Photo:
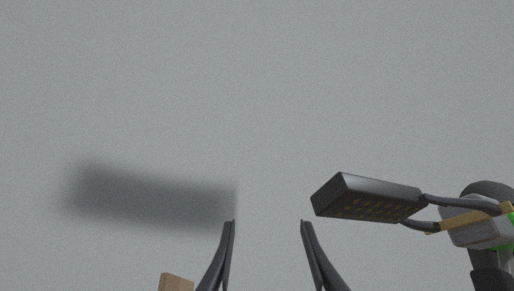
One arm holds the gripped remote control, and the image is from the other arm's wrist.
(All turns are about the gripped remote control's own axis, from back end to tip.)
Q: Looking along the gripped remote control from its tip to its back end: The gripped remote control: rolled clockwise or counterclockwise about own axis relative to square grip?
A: Counterclockwise

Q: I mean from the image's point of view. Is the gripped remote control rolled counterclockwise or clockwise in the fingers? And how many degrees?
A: Counterclockwise, 10 deg

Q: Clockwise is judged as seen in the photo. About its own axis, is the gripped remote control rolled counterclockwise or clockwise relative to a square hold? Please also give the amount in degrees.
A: Counterclockwise, 10 deg

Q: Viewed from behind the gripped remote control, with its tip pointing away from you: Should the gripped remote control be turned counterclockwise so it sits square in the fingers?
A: Yes
